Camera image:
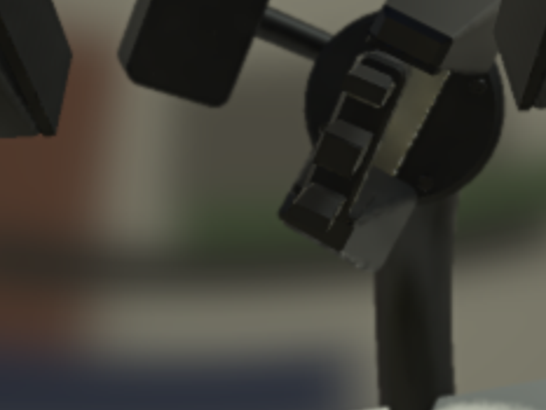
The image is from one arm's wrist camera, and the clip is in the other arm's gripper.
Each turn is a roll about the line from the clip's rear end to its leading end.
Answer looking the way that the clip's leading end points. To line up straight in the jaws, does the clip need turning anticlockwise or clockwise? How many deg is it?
4° anticlockwise
